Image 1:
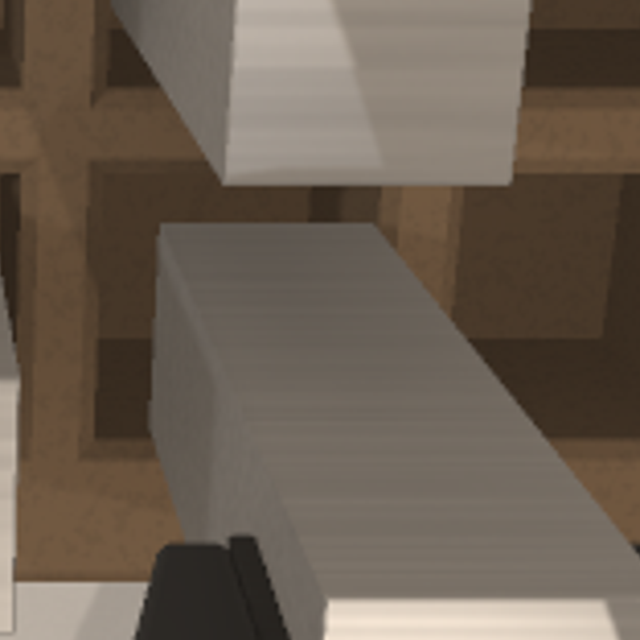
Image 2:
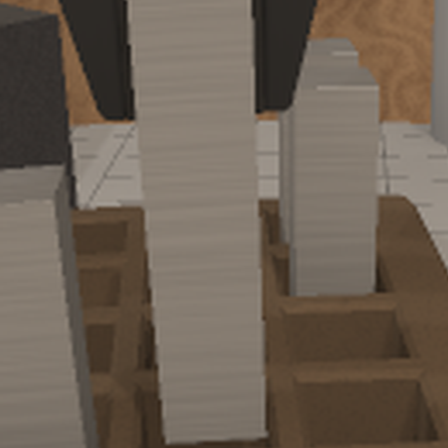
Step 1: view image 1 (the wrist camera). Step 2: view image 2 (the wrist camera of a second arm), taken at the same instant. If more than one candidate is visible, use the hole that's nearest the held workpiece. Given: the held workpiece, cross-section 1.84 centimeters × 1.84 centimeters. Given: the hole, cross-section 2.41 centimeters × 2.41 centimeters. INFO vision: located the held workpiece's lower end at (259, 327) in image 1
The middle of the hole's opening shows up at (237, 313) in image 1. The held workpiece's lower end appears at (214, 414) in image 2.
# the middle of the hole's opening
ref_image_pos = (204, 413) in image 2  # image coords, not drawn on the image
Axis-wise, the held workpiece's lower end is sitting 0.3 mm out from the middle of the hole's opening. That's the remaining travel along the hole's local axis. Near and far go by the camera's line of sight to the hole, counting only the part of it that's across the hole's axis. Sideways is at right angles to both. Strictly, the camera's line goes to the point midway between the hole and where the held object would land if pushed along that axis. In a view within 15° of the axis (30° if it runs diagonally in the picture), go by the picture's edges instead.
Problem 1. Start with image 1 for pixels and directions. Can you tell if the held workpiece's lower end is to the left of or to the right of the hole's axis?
right

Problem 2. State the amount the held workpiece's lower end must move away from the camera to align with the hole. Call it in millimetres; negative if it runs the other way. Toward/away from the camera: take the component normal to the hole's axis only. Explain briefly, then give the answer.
Image 1: tip at (259, 327), hole at (237, 313)
Image 2: tip at (214, 414), hole at (204, 413)
Let g be the gap along the axis, d the offset away from image 1's camera, and s the offset to the right in image 1
s ≈ 1.1 mm
In image 1 it looks 2.0 mm out along the axis: 0.31 g + 0.95 d - 0.01 s = 2.0
In image 2 it looks -0.4 mm out along the axis: 0.85 g - 0.46 d + 0.26 s = -0.4
Solving: g = 0.3 mm, d = 2.0 mm
Answer: -2.0

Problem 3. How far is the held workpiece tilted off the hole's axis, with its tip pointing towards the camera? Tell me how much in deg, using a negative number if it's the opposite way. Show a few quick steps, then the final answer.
Tip at (259, 327)
50 mm back along its center line: (369, 540)
If it were straight, that would be at (374, 536)
The difference has a component of 1.2 px further from the camera
At about 13.63 px/mm, that's 1.2 / 13.63 = 0.1 mm
Its back end leans asin(0.1 / 50) = 0° that way
Answer: 0

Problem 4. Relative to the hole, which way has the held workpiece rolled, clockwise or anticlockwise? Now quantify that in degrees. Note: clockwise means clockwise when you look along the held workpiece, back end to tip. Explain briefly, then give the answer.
Across its tip, its midline runs from (154, 326) to (364, 327)
Matched to the hole, that would run from (154, 326) to (364, 327)
So it's rolled about 0°
Answer: 0 degrees
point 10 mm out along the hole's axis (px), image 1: (254, 346)
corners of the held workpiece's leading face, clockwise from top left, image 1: (159, 223), (373, 223), (355, 427), (149, 426)
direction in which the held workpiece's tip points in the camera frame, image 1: [0.01, -0.39, 0.92]
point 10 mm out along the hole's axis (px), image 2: (201, 367)
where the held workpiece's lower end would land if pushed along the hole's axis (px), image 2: (214, 415)
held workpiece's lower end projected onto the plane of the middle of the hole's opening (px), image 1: (258, 326)
